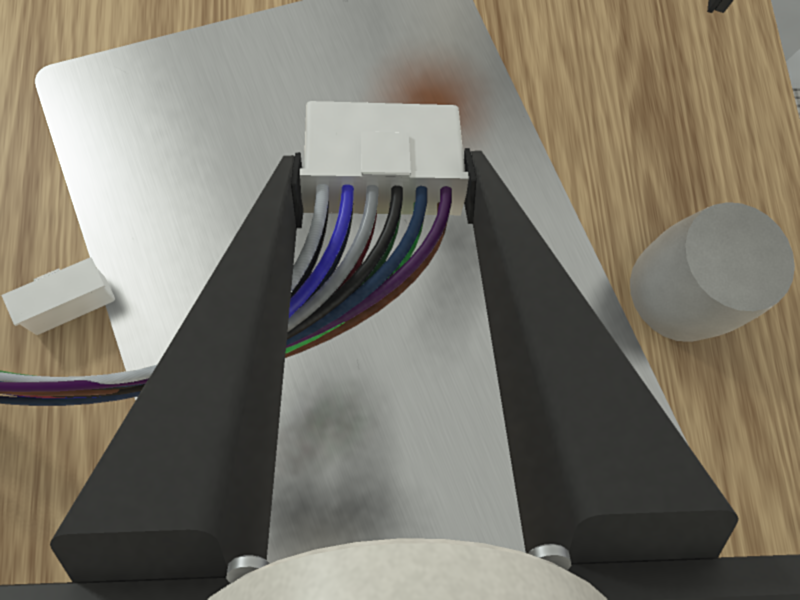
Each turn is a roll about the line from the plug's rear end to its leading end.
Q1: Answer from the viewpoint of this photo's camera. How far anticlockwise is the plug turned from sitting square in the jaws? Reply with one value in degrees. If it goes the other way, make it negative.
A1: -4

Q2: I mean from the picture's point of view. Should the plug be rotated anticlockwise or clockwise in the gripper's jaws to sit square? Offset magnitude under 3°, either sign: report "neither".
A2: anticlockwise

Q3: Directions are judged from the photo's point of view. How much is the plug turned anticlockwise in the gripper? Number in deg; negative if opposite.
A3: -4

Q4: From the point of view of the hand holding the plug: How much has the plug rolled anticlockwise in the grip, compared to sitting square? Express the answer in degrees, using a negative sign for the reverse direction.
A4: -4
